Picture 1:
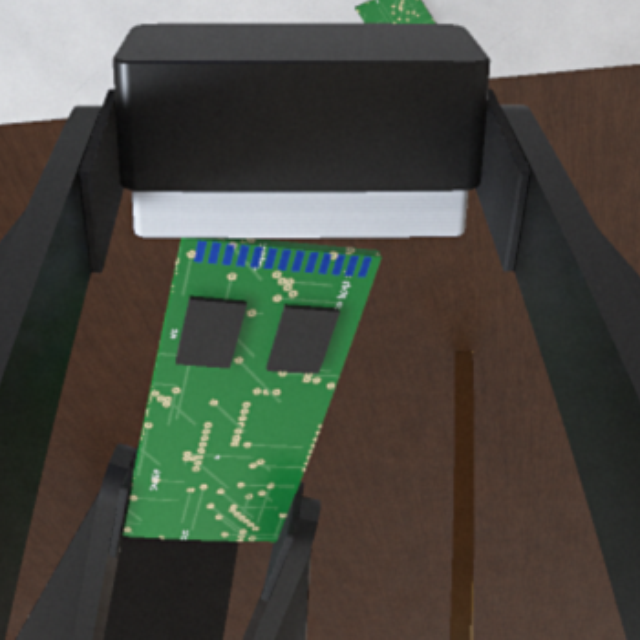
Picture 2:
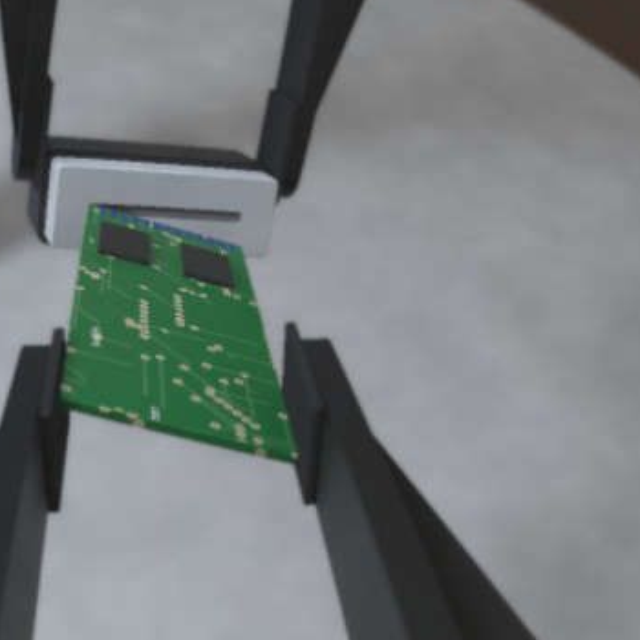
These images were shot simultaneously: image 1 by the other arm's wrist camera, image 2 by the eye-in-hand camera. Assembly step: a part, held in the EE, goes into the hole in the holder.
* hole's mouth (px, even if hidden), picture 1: (299, 211)
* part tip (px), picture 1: (284, 243)
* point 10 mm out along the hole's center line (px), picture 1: (298, 276)
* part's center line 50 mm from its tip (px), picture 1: (218, 476)
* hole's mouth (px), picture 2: (167, 212)
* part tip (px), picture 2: (164, 228)
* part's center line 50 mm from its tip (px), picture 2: (174, 359)
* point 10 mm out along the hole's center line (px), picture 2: (182, 226)
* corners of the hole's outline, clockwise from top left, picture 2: (91, 202), (241, 212), (240, 222), (89, 214)
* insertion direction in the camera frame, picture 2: [-0.25, -0.35, 0.90]
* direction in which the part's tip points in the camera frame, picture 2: [-0.02, -0.44, 0.90]
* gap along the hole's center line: 5.7 mm
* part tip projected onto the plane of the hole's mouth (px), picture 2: (156, 220)
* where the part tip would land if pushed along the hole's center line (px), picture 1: (285, 206)

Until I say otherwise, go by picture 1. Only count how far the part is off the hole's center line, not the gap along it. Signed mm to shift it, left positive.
-1.9 mm

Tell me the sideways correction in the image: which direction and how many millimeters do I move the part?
Right, 1.9 mm

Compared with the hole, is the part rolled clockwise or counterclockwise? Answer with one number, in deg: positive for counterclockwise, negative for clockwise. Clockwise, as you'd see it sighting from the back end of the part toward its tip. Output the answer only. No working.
-9

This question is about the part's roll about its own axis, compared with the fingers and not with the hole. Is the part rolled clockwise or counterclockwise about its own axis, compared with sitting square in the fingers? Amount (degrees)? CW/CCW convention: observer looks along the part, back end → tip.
clockwise, 18°

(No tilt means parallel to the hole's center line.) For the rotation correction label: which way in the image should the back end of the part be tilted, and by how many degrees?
Right, 13°

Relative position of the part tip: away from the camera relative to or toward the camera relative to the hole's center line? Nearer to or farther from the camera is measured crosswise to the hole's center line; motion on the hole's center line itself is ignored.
away

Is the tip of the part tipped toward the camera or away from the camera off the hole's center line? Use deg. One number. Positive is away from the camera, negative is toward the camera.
-6
